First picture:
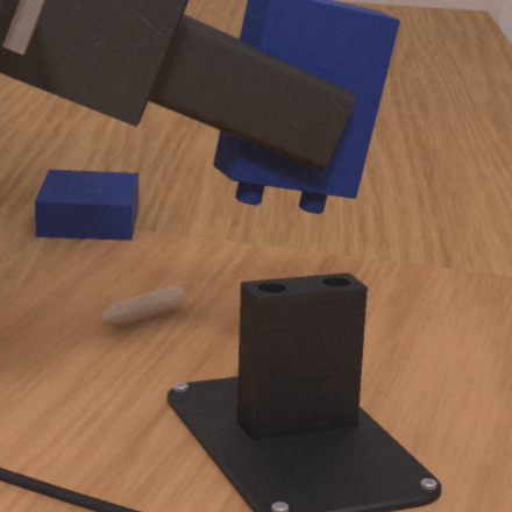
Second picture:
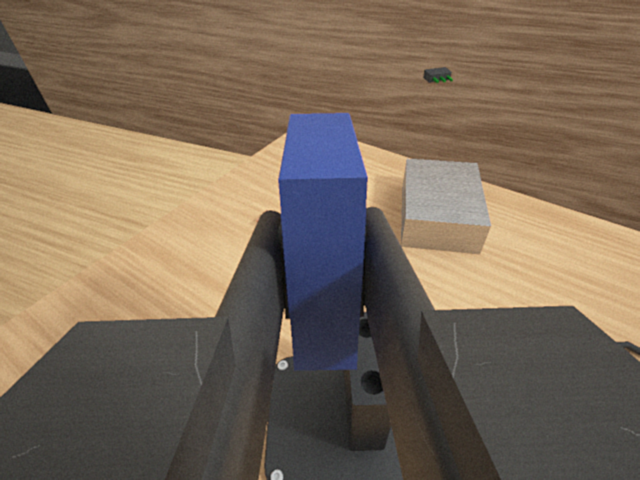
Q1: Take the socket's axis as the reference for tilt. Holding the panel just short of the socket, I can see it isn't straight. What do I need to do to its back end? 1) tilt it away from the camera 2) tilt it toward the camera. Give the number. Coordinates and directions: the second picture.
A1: 2
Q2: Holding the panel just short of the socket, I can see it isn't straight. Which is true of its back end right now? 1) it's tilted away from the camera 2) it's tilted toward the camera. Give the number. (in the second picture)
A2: 1
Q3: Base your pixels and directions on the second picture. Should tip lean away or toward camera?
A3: away
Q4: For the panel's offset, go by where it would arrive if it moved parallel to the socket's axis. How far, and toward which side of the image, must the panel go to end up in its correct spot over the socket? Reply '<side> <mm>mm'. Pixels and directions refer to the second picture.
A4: right 15mm
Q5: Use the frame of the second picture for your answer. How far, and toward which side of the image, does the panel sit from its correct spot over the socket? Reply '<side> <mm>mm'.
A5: left 15mm
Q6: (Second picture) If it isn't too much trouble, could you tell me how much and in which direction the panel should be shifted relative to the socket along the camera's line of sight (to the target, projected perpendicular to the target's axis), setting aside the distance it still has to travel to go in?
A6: 4 mm away from the camera
